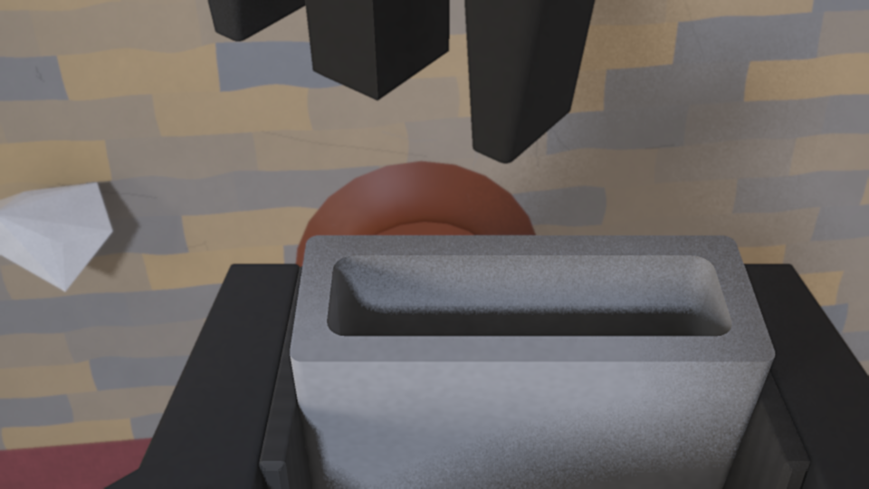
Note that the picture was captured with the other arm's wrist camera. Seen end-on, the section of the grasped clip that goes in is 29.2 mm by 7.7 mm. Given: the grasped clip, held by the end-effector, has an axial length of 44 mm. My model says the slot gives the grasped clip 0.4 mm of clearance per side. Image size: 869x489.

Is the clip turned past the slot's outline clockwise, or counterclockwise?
clockwise
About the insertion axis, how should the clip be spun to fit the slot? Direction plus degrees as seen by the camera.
CCW 37.8°
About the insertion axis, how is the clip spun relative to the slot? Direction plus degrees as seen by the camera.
CW 37.8°
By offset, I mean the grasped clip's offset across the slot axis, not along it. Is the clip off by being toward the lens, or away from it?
Away from the lens, 6.0 mm.
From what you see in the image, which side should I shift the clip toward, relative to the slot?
The right
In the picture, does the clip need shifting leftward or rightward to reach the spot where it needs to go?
It needs shifting rightward.
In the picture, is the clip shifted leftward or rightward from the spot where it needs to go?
It's shifted leftward.
